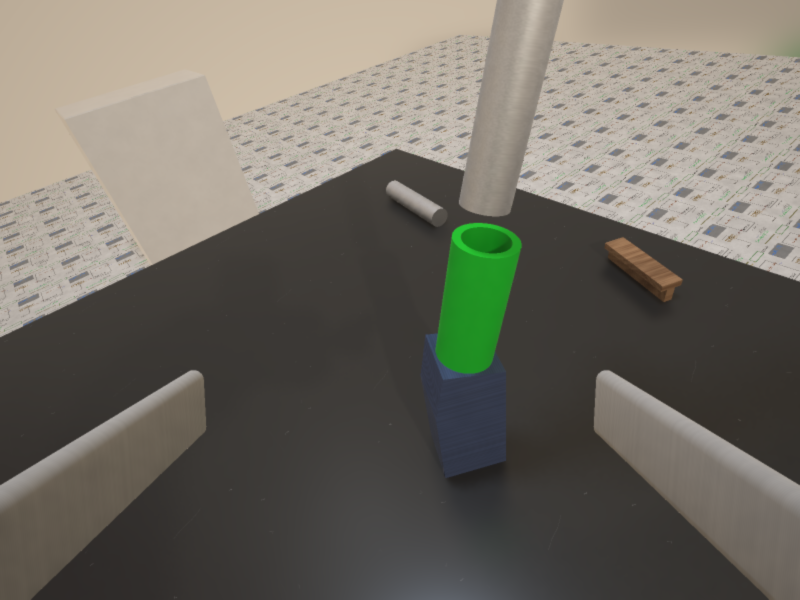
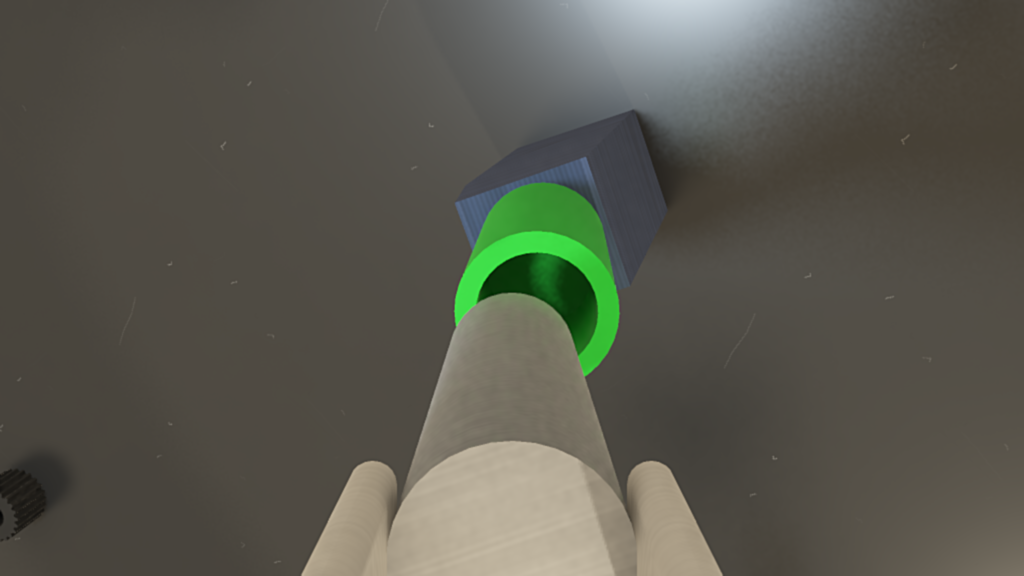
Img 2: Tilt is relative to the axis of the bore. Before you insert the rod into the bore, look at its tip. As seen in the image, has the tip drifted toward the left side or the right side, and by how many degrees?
The left side, 2 degrees
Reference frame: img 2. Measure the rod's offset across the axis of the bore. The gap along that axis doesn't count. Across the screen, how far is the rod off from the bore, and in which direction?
4.5 mm to the left
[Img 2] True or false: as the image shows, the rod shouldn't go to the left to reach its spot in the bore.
True
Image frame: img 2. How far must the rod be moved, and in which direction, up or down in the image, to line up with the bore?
3.8 mm up
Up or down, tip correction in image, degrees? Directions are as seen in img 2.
Up 6°
